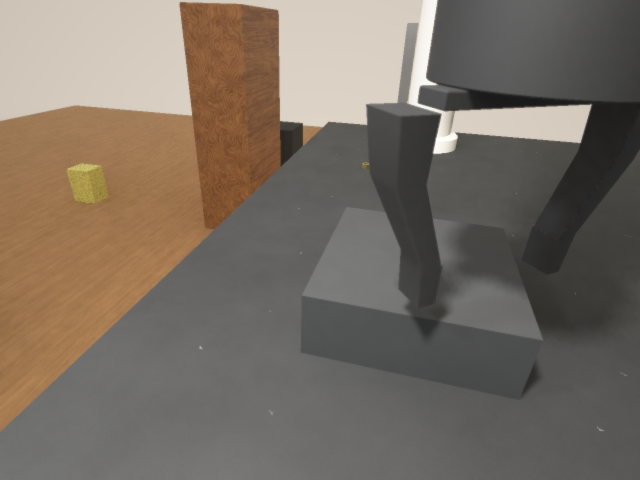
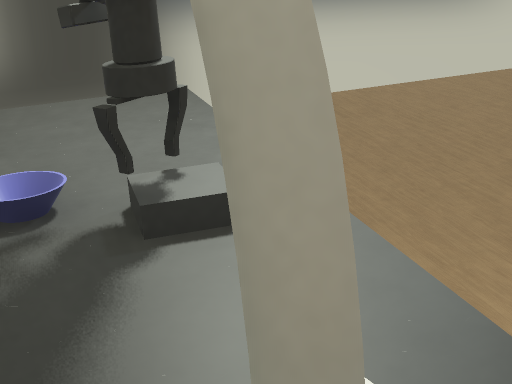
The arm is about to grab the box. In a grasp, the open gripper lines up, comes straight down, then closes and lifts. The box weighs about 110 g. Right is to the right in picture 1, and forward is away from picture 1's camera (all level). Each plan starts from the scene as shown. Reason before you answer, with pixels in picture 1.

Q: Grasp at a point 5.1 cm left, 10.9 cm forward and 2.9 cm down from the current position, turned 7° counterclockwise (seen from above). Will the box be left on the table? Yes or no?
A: Open fingertips: (310, 234) and (383, 218)
Their height above the table: 2.3 cm
Way in: clear.
The fingers overlap it by 1.4 cm from their tips.
They only catch its edge, so the first finger pushes it aside.
Answer: Yes

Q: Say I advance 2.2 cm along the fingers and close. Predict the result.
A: Open fingertips: (416, 333) and (520, 303)
Their height above the table: 2.9 cm
Way in: a finger hits the box at (413, 317).
Answer: A finger hits the box on the way in.

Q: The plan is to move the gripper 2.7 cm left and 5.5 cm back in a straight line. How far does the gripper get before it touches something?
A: Path of the gripper's tip: (482, 279) to (462, 370)
Height above the table: 5.1 cm to 5.1 cm
Nothing is in the way.
Answer: All the way
